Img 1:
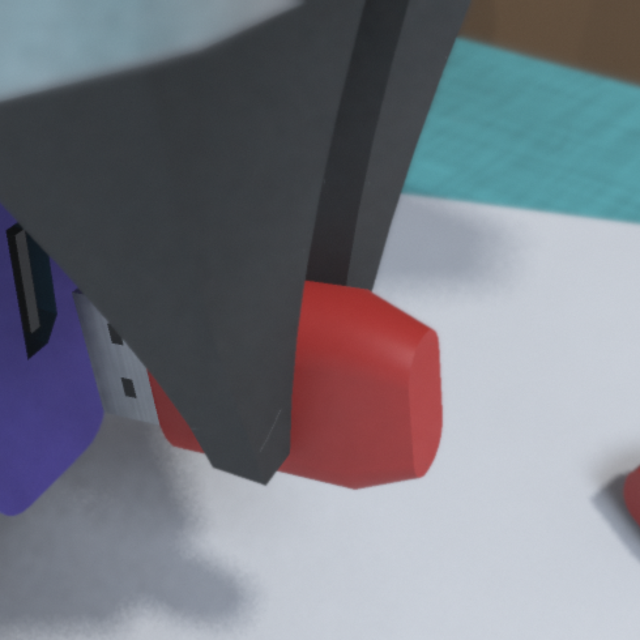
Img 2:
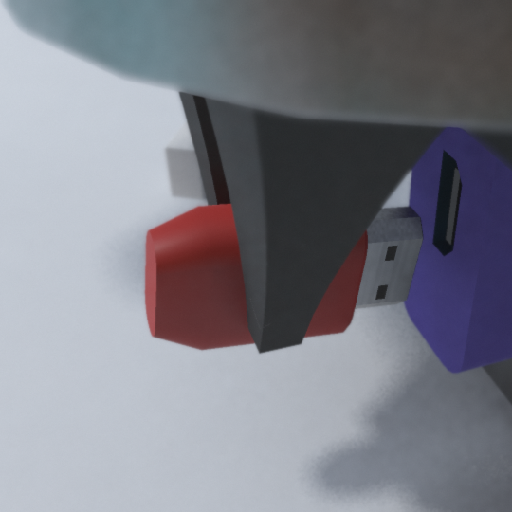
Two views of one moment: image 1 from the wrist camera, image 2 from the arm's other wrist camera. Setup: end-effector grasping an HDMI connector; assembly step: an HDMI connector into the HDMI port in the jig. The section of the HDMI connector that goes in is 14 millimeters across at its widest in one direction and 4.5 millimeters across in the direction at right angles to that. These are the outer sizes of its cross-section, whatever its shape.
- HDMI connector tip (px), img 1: [99, 342]
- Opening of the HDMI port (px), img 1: [34, 284]
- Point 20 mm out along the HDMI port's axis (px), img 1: [215, 342]
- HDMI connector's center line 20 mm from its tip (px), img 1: [277, 376]
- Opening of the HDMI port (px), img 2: [447, 208]
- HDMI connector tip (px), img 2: [408, 260]
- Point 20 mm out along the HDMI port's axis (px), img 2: [302, 240]
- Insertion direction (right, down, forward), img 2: [0.96, -0.21, 0.21]
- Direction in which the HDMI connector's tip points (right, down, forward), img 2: [0.95, -0.08, 0.29]
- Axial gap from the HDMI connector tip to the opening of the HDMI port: 5.9 mm
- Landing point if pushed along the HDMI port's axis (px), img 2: [448, 250]
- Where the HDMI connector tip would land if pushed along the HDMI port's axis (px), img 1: [51, 326]
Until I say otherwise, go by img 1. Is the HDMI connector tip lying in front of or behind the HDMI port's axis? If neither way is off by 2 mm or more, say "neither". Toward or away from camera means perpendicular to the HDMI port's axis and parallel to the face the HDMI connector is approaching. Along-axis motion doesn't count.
Behind
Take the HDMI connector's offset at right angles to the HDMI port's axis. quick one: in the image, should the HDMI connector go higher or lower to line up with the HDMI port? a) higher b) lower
a
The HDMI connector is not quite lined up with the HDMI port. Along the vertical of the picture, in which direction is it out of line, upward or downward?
Downward
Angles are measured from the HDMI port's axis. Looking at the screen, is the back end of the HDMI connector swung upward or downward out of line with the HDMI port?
upward
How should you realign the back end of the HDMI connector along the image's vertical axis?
Tilt it down
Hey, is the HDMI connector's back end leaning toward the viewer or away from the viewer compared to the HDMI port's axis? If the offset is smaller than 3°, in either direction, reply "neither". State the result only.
Toward
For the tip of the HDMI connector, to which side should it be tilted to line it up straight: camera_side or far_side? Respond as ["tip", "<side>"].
["tip", "camera_side"]
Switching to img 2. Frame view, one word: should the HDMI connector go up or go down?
up
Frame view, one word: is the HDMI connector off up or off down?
down
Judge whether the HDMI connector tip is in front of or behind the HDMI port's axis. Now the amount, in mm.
2.5 mm behind
